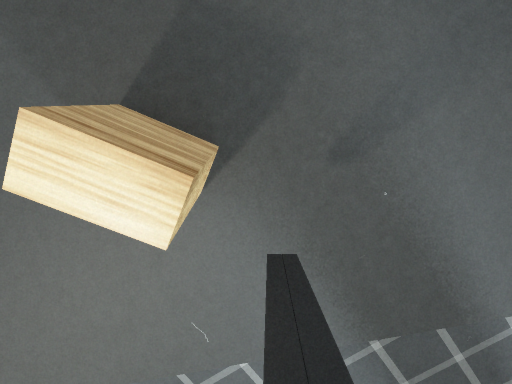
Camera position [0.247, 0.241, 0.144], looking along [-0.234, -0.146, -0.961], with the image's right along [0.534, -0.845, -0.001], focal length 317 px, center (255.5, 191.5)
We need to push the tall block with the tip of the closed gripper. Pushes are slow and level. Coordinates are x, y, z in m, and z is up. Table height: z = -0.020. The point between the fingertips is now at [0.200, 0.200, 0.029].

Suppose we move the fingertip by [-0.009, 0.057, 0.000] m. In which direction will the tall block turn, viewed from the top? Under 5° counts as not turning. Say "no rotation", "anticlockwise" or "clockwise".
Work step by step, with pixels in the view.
The push goes from [281, 260] to [144, 205].
In the view, it goes mostly left.
The center of mass is at [137, 162]. Projected to the push's height, it's at [123, 169].
The push's line passes below the center of mass.
Pushing left, below the center of mass, turns it clockwise.
Answer: clockwise
